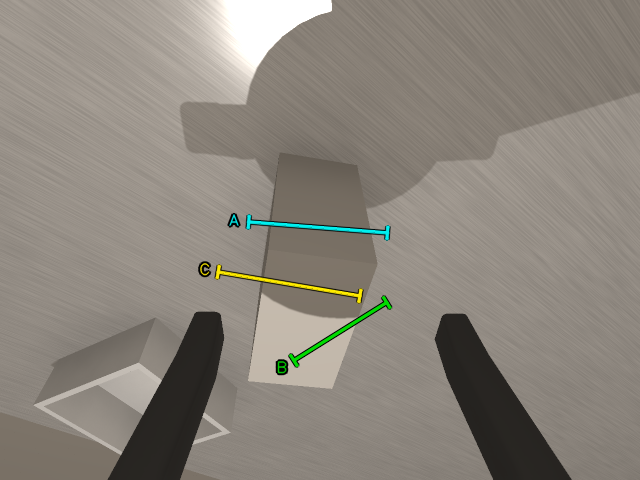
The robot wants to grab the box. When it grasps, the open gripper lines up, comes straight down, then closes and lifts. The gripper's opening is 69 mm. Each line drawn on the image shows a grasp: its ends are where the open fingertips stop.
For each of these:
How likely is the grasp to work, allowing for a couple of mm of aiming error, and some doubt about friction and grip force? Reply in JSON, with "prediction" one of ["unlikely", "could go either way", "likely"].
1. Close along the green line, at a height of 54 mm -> {"prediction": "unlikely"}
